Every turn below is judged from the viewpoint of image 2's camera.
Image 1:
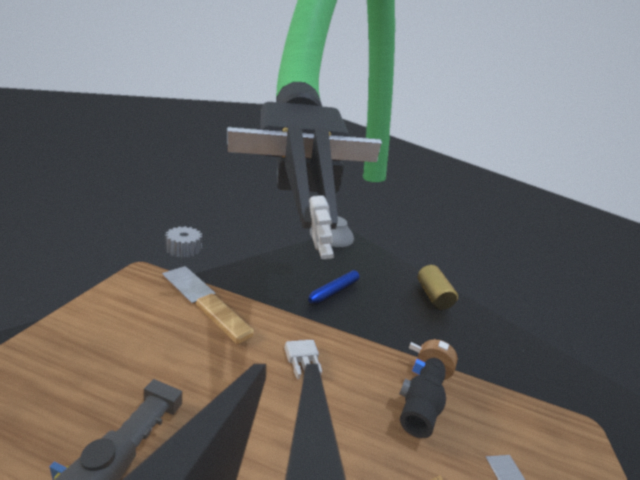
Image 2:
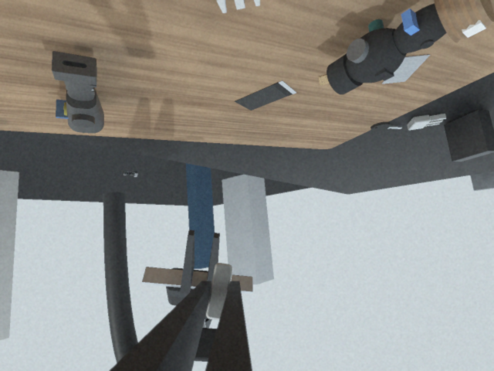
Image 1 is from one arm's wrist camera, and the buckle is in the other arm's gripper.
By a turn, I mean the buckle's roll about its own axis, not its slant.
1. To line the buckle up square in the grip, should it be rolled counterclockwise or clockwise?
Counterclockwise
